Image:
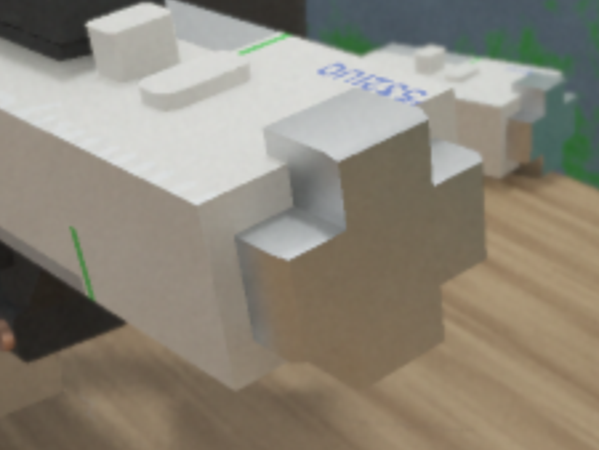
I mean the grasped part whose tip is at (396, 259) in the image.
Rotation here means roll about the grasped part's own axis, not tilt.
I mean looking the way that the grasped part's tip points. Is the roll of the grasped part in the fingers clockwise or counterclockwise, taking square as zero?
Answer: Clockwise
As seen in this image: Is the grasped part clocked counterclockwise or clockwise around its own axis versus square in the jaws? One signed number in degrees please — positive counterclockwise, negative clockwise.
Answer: +6
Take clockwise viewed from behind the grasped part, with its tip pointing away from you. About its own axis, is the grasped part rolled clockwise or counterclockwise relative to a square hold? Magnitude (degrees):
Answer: 6° clockwise
